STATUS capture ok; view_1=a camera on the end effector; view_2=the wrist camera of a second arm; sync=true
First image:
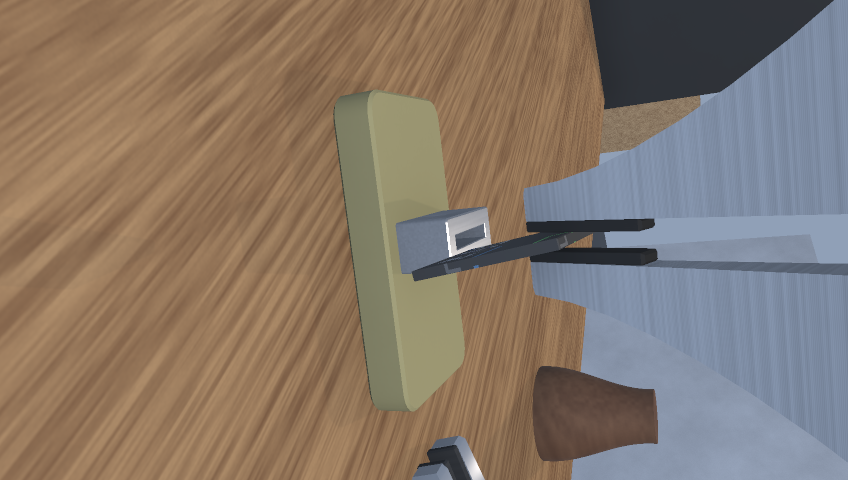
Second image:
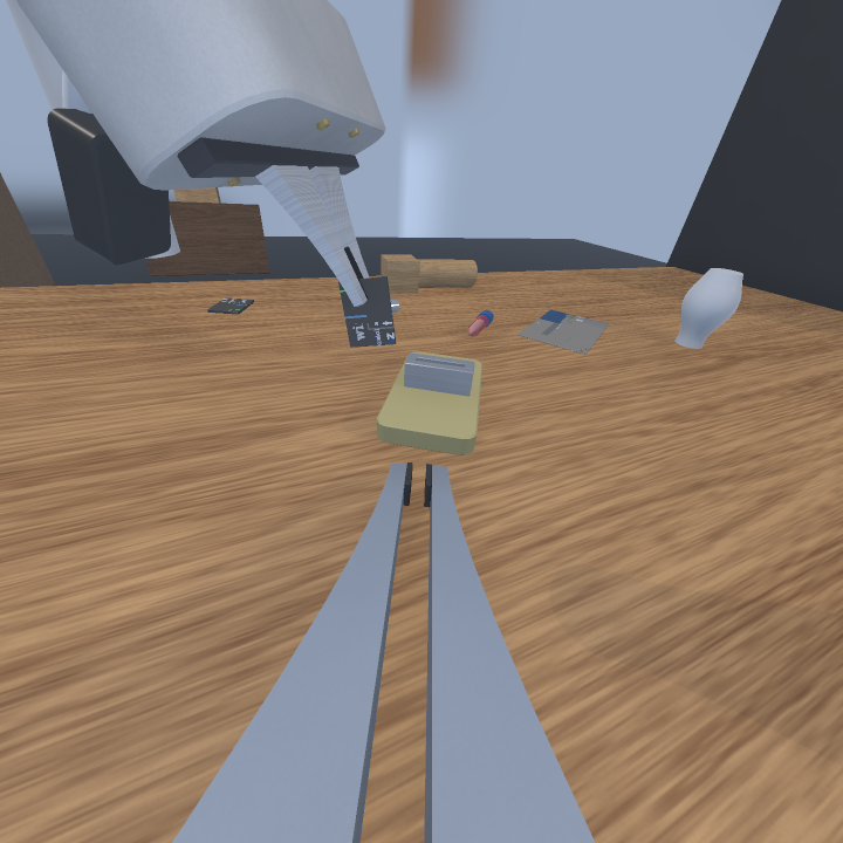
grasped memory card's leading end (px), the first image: (443, 264)
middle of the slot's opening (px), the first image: (471, 236)
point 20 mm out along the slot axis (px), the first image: (545, 230)
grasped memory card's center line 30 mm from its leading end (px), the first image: (573, 234)
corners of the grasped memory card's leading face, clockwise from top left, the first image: (410, 271), (469, 249), (472, 258), (413, 281)
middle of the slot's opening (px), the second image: (440, 362)
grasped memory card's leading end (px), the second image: (373, 345)
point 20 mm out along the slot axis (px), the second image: (444, 324)
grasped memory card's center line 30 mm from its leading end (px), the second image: (363, 283)
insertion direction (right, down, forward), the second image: [-0.07, 0.81, 0.58]
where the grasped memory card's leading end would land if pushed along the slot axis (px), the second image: (373, 354)
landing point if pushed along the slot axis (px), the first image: (423, 265)

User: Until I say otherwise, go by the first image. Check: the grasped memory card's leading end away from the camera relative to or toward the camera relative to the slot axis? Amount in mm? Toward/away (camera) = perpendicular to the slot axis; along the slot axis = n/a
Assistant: toward, 34.6 mm

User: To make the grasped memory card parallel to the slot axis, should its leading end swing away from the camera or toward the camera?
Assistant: toward

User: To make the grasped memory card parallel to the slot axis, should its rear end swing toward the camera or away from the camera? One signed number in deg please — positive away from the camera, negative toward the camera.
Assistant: 13

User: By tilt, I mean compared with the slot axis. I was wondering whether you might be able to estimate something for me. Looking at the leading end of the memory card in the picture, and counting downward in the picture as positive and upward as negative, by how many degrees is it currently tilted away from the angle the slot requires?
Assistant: +8°

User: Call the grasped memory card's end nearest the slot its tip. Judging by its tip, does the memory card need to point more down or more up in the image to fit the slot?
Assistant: up

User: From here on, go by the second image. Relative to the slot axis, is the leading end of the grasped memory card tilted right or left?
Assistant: right
